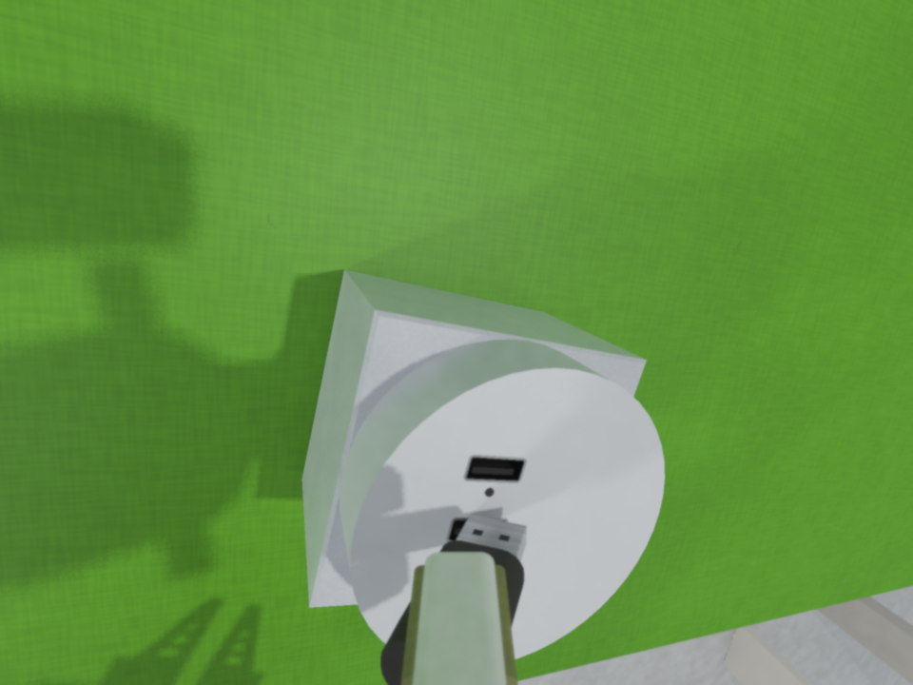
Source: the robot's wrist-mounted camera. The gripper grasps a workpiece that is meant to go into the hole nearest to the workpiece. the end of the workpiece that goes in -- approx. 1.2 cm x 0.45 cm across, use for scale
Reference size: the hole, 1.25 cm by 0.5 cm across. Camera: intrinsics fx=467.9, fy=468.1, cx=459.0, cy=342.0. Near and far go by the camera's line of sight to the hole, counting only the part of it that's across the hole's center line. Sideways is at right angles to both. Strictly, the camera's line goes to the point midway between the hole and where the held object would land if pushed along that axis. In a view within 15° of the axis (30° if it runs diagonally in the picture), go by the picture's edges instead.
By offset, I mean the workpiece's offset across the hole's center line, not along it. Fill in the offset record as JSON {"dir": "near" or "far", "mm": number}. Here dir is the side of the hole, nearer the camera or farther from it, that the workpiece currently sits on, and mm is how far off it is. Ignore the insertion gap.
{"dir": "near", "mm": 1}

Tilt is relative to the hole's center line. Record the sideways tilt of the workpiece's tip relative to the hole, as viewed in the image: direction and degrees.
Right, 30°

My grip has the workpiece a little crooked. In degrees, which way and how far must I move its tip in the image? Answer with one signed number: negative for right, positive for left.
30°

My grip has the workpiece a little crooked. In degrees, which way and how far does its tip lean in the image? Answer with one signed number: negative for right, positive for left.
-30°

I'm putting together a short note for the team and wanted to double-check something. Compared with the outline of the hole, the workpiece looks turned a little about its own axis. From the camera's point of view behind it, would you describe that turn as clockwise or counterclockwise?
Counterclockwise

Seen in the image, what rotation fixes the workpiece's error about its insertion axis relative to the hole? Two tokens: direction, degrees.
clockwise 15

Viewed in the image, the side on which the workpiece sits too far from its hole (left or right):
Right

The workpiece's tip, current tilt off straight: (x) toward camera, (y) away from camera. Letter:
y
